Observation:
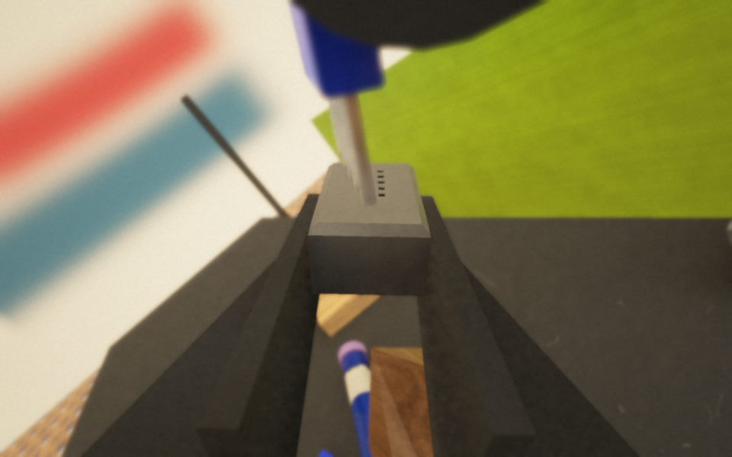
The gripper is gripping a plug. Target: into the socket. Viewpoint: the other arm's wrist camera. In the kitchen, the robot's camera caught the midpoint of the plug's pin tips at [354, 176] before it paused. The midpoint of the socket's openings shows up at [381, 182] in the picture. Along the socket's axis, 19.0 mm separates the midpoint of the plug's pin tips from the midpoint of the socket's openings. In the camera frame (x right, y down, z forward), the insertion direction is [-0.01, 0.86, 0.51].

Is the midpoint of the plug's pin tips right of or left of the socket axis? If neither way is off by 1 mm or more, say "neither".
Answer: Left

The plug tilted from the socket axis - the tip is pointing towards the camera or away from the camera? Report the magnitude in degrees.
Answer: 0°

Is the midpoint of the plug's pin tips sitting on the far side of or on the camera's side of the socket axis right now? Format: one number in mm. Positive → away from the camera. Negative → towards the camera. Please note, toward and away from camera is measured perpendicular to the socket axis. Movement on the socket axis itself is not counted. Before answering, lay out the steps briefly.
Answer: Tip at [354, 176], socket at [381, 182]
Gap along the axis ≈ 19.0 mm
Pushed straight in, it lands at [355, 313]
Its miss has a component of 121.1 px towards the camera
Scale that way ≈ 2.79 px/mm
Offset = 121.1 / 2.79 = 43.4 mm
=> -43.4

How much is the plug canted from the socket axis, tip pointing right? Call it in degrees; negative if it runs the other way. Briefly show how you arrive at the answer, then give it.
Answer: Tip at [354, 176]
10 mm back along its center line: [334, 71]
If it were straight, that would be at [354, 70]
The difference has a component of 20.3 px left
At about 11.29 px/mm, that's 20.3 / 11.29 = 1.8 mm
Its back end leans asin(1.8 / 10) = 10° that way, so its tip points right
=> 10

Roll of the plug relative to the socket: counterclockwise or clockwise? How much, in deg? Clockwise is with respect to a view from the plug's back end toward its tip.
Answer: Counterclockwise, 13°
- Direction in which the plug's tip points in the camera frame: [0.17, 0.85, 0.50]
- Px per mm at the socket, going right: 4.3
